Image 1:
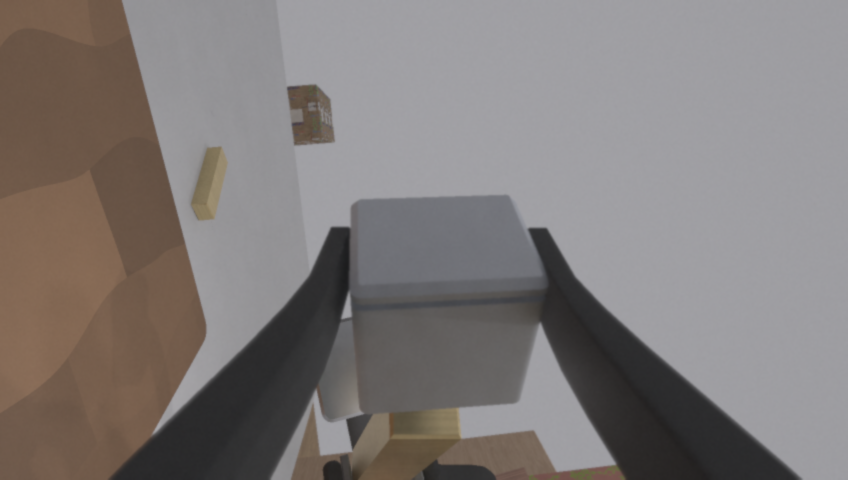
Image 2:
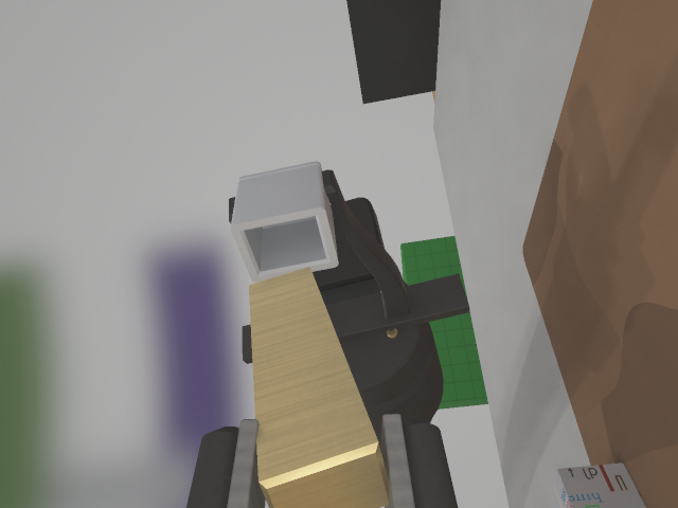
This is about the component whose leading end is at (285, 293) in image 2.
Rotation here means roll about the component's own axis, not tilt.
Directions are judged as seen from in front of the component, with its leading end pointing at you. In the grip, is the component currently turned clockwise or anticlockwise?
clockwise

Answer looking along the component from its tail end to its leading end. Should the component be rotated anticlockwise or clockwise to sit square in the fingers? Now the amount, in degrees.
clockwise, 11.7 degrees

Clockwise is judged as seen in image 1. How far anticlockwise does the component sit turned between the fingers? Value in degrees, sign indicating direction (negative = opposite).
-11.7

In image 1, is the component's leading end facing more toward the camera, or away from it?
toward

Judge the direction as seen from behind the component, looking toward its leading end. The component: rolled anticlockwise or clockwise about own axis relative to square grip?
anticlockwise

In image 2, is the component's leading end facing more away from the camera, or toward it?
away
